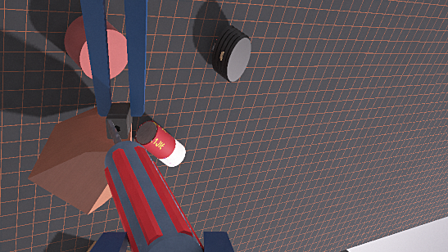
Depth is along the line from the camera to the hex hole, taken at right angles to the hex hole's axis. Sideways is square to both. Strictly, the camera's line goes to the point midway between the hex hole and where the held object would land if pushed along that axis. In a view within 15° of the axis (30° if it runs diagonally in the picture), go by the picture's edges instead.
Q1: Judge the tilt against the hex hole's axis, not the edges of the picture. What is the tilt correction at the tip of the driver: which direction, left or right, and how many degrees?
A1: Right, 15°
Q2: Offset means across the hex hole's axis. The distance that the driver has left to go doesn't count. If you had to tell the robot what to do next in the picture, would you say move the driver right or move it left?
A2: I'd say move it right.
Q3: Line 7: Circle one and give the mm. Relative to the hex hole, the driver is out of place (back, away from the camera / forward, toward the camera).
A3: Forward, toward the camera, 7.0 mm
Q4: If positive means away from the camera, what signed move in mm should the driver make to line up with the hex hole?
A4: +7.0 mm
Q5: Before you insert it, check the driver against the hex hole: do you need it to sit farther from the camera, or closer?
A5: Farther
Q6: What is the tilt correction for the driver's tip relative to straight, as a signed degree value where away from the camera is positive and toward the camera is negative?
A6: -8°
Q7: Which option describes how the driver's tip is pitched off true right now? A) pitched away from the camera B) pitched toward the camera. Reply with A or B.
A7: A
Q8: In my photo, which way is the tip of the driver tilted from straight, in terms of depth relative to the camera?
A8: Away from the camera
